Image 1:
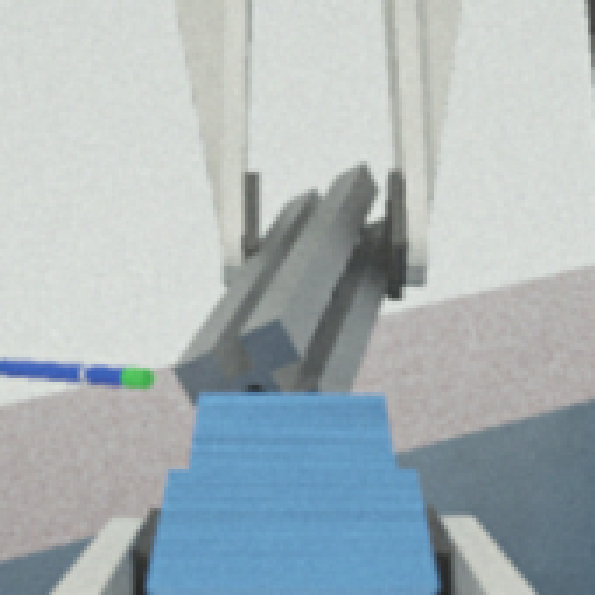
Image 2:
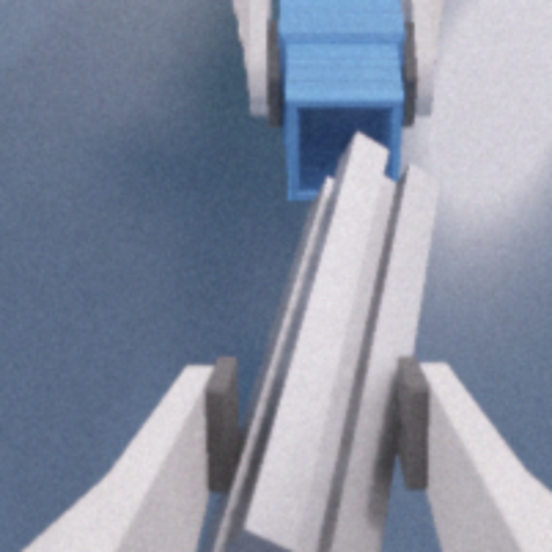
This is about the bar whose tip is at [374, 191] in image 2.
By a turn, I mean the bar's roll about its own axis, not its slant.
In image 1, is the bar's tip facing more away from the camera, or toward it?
toward
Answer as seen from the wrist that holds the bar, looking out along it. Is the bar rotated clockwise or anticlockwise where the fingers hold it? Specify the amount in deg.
29° clockwise
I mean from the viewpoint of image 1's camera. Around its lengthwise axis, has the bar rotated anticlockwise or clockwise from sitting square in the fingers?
anticlockwise
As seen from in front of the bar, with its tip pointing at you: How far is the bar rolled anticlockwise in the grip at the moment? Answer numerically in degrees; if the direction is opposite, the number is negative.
29
